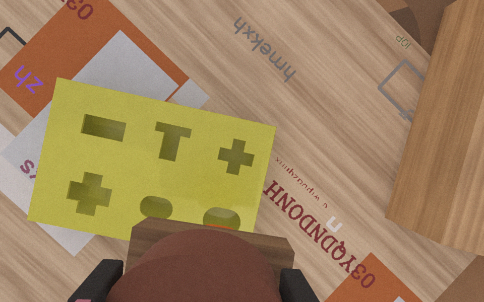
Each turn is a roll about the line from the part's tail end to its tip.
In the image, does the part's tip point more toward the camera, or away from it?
away
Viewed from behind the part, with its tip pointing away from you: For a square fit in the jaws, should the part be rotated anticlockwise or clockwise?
anticlockwise
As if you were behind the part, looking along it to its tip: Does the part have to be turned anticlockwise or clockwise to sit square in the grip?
anticlockwise
